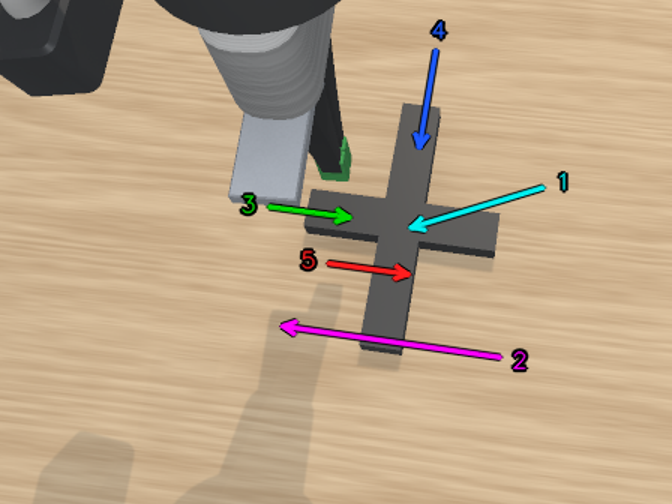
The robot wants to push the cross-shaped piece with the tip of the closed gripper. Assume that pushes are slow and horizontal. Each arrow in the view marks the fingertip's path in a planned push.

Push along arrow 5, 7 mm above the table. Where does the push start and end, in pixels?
From (328, 263) to (407, 274)

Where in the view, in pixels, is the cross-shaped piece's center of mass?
(402, 223)

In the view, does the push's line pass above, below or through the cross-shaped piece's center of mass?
Below it

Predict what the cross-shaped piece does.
It slides, and turns counterclockwise by about 20° (seen from above).
